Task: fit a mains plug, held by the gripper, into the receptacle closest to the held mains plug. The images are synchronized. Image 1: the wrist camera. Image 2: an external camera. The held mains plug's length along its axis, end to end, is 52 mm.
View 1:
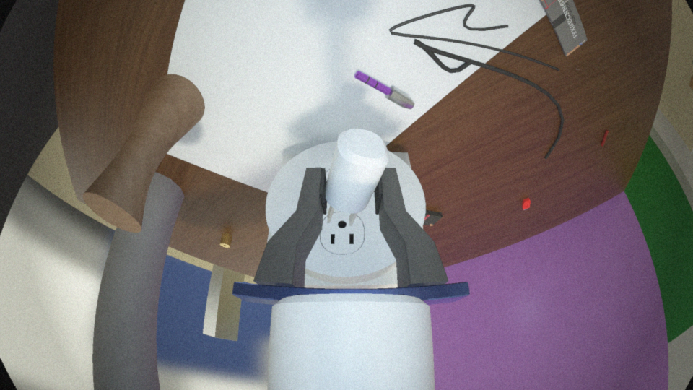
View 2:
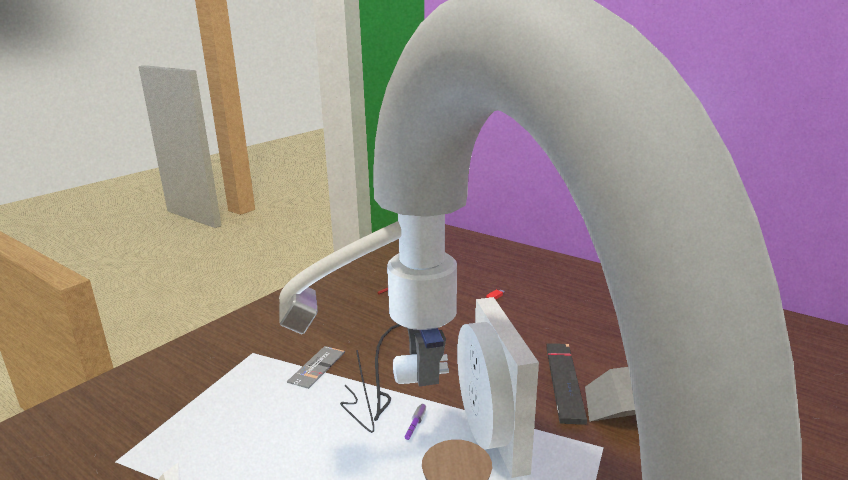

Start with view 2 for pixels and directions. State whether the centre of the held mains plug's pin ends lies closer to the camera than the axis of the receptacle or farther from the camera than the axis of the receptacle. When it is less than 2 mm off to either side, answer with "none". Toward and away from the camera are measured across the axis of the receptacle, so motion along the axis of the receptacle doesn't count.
none
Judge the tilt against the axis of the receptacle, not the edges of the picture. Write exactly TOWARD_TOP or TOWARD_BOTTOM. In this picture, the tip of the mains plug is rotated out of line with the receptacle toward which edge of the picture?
TOWARD_BOTTOM
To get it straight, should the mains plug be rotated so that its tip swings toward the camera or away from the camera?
Away from the camera
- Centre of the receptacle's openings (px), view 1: (342, 232)
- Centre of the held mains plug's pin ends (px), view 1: (339, 213)
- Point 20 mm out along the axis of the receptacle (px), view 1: (341, 217)
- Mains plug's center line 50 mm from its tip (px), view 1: (364, 145)
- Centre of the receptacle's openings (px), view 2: (474, 361)
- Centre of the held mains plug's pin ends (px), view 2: (448, 365)
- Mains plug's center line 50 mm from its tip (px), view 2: (396, 370)
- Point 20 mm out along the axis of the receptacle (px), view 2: (454, 364)
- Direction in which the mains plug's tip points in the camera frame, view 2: [0.99, -0.11, -0.08]
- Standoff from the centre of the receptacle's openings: 27 mm
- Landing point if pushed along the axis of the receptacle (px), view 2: (474, 361)
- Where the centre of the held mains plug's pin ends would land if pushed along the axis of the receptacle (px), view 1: (341, 232)
